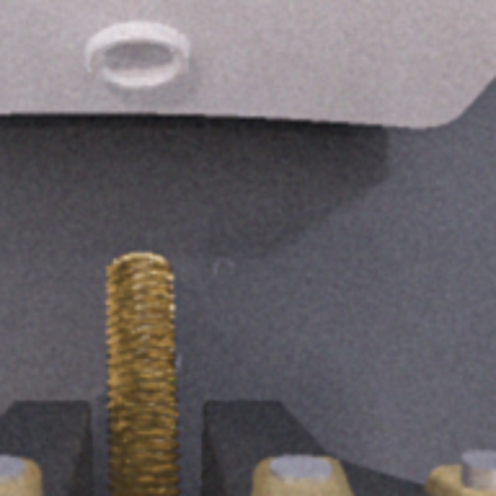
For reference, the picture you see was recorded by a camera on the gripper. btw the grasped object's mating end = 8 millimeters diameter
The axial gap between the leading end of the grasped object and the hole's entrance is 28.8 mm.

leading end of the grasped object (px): [139, 268]
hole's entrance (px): [138, 65]
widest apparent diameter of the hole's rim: 72 px
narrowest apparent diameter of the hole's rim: 37 px
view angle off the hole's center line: 58°
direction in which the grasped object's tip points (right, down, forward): [-0.03, -0.93, 0.37]
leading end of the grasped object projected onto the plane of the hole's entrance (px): [138, 61]
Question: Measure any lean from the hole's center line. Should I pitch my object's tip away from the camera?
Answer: No.
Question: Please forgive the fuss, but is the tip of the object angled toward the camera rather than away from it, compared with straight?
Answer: No
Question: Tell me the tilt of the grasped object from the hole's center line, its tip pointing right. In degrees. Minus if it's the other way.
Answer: -1
